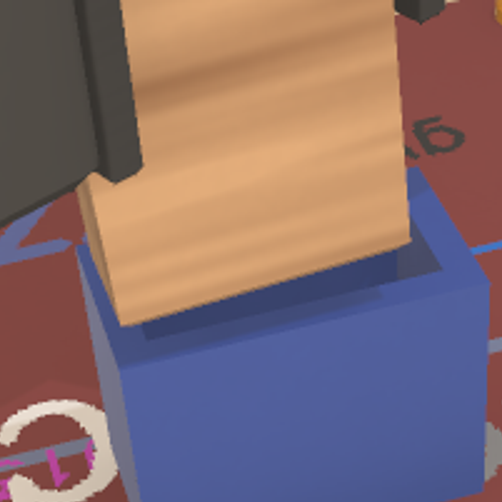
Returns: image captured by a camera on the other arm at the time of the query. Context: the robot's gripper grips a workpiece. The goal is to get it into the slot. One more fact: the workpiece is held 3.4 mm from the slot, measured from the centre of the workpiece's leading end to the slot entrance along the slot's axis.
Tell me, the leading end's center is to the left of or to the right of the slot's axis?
left
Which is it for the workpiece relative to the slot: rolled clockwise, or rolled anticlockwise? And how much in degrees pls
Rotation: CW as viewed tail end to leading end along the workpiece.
anticlockwise, 1°
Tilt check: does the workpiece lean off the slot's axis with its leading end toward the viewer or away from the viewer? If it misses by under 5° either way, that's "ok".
ok
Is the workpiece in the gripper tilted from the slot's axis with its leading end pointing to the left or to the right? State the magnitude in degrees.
right, 3°
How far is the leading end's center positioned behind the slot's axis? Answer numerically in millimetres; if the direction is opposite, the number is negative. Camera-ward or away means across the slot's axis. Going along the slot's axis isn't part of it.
-4
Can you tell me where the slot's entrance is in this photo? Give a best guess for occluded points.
[275, 263]
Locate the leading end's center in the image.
[248, 257]
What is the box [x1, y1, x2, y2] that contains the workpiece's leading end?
[106, 193, 395, 325]
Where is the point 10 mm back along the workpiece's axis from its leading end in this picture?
[227, 117]
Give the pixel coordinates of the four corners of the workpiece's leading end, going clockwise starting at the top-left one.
[106, 266], [359, 193], [395, 249], [131, 325]
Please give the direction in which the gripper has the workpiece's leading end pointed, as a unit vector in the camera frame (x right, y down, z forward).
[0.16, 0.67, 0.72]
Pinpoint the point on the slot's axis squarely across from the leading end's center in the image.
[272, 220]
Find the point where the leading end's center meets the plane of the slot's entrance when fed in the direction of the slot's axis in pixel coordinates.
[252, 300]
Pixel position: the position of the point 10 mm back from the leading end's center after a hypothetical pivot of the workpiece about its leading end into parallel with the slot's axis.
[235, 118]
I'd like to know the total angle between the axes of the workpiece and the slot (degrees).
3°
